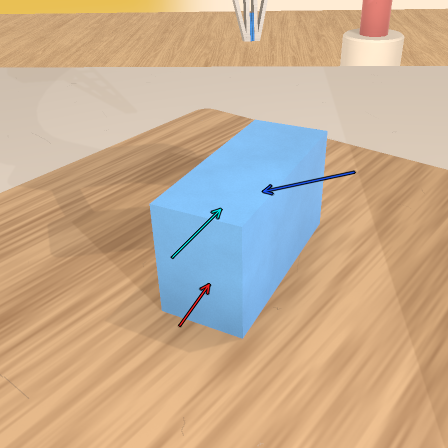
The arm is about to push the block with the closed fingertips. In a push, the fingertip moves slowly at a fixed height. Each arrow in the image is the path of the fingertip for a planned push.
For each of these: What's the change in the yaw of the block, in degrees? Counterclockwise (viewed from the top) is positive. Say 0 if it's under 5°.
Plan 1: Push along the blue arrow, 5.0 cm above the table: 21
